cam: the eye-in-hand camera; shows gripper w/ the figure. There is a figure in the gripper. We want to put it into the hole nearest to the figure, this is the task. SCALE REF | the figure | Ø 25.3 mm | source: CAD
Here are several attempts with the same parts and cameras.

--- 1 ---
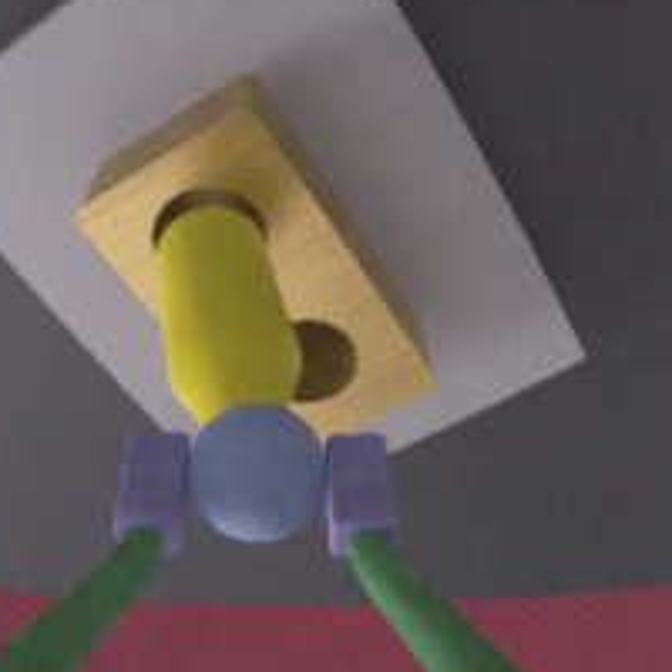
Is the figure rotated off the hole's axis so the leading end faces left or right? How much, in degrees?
9 degrees left

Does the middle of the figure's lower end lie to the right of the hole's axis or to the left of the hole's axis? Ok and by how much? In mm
0.8 mm right

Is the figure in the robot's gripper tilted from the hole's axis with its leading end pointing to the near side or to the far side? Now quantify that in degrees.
2 degrees to the far side
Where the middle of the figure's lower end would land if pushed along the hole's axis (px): (212, 246)
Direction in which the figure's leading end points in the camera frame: [-0.17, -0.51, 0.85]

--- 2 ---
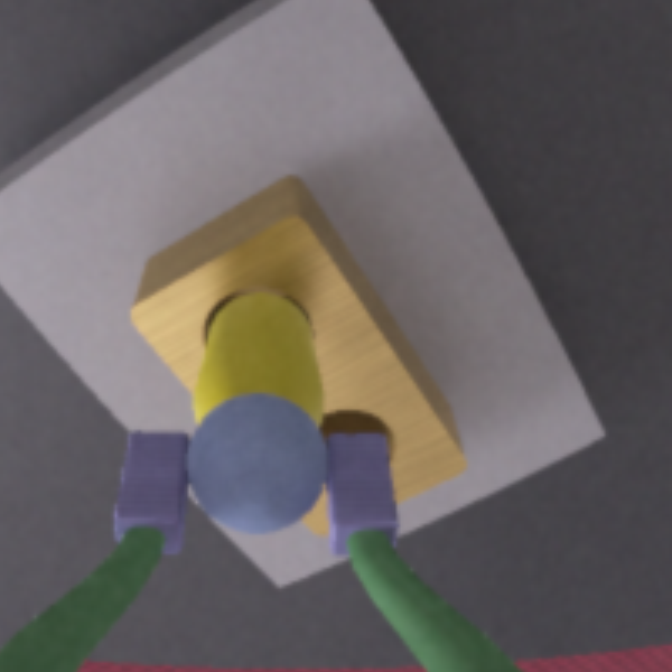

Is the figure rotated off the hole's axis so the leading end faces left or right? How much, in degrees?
0 degrees

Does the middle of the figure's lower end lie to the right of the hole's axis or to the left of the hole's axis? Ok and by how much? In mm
0.7 mm right

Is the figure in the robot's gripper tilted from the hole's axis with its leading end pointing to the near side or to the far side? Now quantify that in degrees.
17 degrees to the far side
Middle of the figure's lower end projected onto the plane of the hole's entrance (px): (260, 335)
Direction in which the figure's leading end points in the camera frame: [-0.01, -0.19, 0.98]

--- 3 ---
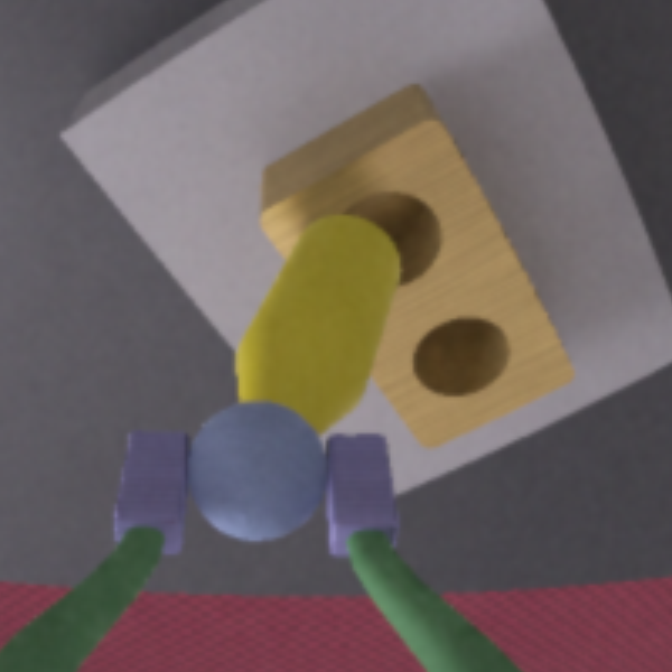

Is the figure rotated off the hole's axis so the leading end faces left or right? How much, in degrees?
15 degrees right

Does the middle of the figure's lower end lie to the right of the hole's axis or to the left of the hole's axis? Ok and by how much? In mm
10.5 mm left

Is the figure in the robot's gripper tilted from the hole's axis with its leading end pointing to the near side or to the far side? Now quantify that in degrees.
5 degrees to the far side
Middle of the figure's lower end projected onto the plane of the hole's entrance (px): (342, 236)
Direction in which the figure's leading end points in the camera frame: [0.27, -0.48, 0.84]

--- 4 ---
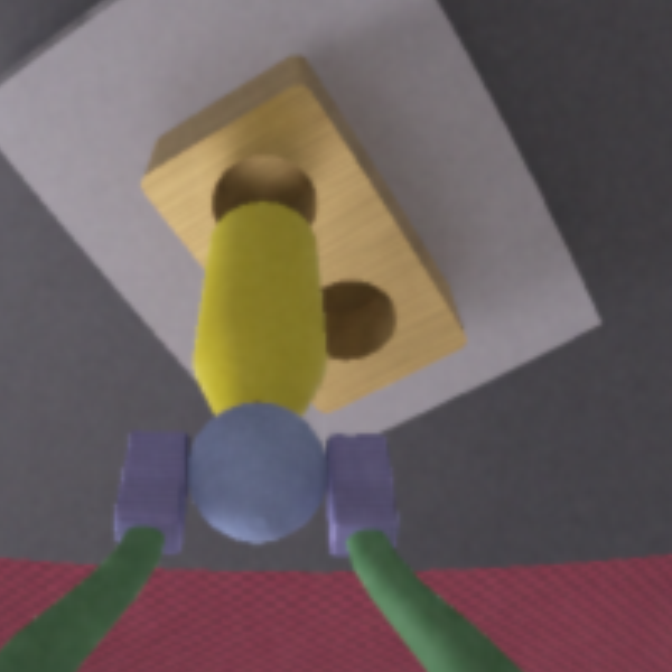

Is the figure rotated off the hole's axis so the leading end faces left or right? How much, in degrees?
0 degrees

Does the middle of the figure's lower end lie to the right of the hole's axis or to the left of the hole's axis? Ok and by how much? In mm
0.0 mm

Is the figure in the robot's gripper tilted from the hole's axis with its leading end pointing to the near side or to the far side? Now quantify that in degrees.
0 degrees
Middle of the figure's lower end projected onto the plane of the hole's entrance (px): (264, 204)
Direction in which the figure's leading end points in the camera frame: [0.00, -0.52, 0.85]

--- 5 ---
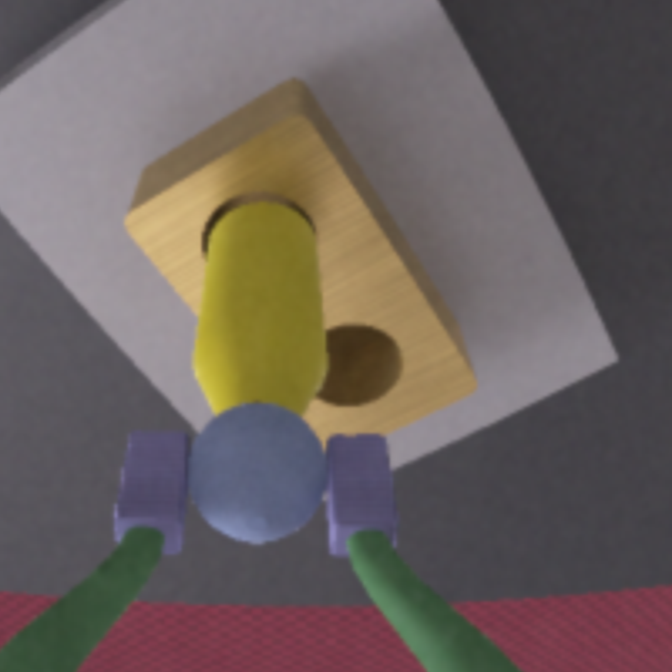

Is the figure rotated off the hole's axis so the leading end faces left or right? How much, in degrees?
0 degrees

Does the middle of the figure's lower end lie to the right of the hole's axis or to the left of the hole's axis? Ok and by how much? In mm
0.9 mm right

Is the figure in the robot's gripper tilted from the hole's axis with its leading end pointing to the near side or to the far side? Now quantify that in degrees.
0 degrees
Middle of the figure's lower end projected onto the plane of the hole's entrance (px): (263, 244)
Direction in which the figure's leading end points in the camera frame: [0.00, -0.52, 0.85]
